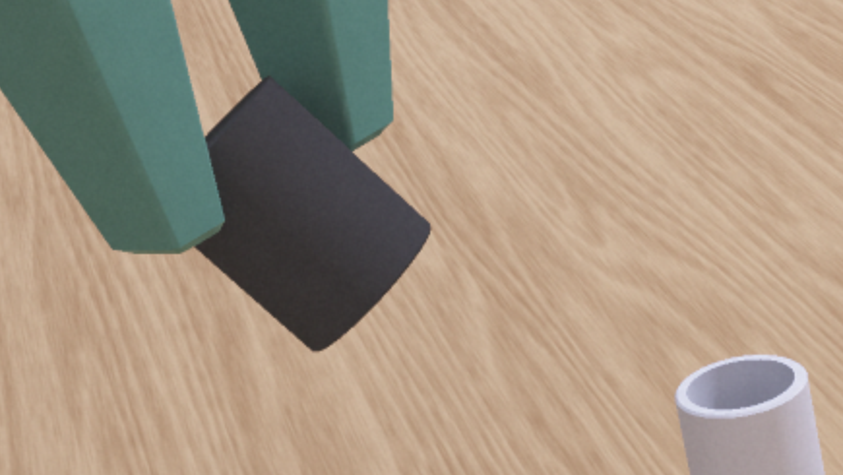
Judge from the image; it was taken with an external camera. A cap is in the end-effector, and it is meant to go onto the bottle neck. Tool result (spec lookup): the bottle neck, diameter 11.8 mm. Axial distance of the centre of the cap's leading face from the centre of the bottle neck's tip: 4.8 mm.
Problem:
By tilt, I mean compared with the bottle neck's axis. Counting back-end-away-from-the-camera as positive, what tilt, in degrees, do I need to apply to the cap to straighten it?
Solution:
-8 degrees
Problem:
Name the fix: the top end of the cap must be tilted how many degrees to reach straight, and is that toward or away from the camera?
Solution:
8 degrees toward the camera
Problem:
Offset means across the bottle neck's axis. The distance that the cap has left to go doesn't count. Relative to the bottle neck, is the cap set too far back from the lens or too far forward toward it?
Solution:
Too far back from the lens, 29 mm.
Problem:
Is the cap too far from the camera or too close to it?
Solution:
Too far from the camera, by 29 mm.
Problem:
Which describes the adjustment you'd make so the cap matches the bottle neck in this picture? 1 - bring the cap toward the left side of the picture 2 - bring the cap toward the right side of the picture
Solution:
2
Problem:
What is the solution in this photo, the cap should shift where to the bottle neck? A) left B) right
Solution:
B
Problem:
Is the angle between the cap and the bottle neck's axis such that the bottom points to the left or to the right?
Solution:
Right
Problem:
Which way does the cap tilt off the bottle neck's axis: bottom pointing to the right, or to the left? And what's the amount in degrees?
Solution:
34° right
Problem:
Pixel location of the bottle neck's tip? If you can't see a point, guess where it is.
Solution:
(740, 384)
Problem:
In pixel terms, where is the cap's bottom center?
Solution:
(373, 288)
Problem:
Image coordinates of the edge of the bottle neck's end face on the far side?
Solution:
(730, 357)
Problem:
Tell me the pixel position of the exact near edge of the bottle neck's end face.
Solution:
(751, 412)
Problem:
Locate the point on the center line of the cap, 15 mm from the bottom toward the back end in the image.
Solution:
(256, 183)
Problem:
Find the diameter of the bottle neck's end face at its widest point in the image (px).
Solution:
134
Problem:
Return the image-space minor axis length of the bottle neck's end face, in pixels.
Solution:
58
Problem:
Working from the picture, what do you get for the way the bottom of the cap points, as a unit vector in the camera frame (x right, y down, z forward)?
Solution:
[0.70, 0.66, 0.27]
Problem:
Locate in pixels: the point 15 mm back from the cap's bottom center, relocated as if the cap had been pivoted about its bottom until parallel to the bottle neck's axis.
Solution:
(336, 144)
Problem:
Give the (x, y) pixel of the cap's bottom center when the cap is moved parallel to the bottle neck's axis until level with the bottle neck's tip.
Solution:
(384, 333)
